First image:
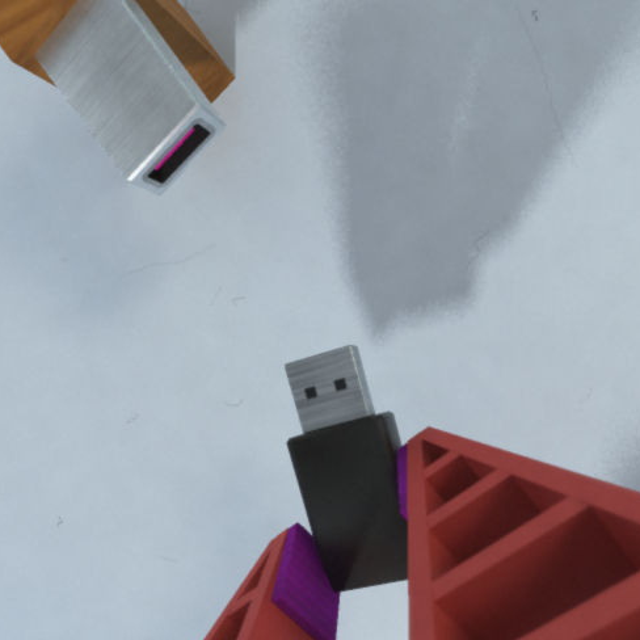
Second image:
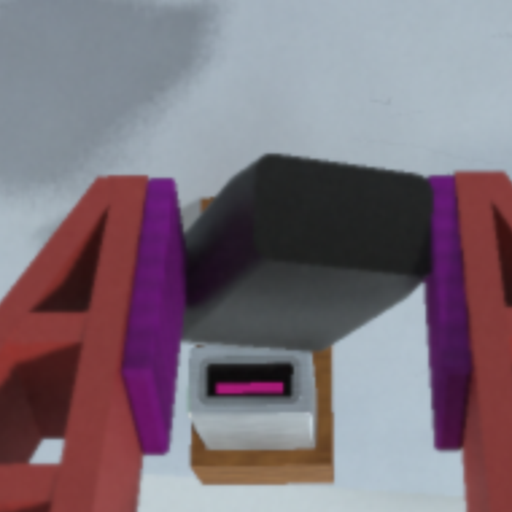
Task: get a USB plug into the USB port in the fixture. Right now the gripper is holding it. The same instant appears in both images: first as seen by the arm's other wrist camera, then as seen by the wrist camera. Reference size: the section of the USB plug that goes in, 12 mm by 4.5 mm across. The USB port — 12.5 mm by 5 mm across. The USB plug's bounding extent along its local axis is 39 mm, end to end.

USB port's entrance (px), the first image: [179, 154]
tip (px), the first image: [320, 354]
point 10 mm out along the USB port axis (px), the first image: [214, 202]
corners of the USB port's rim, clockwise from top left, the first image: [196, 122], [211, 132], [162, 183], [146, 176]
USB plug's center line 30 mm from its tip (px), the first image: [367, 525]
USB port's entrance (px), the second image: [249, 380]
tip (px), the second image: [216, 327]
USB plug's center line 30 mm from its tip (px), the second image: [309, 247]
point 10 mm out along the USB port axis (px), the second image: [243, 362]
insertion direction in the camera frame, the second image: [0.00, 0.42, 0.91]
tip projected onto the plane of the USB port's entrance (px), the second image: [247, 409]
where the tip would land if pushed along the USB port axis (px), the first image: [166, 145]
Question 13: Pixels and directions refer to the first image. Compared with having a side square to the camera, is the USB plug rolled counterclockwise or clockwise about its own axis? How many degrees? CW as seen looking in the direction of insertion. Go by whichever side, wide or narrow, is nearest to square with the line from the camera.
counterclockwise, 17 degrees
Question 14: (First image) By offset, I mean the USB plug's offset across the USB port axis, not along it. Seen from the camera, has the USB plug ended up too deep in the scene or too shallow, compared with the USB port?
Too shallow
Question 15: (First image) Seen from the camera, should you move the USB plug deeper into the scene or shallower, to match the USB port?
Deeper
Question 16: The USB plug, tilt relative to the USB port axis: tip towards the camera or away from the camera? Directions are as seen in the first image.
towards
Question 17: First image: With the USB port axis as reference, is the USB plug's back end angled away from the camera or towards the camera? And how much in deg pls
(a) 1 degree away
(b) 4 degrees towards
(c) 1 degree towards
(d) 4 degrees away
d
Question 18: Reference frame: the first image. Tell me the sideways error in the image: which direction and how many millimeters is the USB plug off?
Left, 0.8 mm
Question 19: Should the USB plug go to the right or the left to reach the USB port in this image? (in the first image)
The right
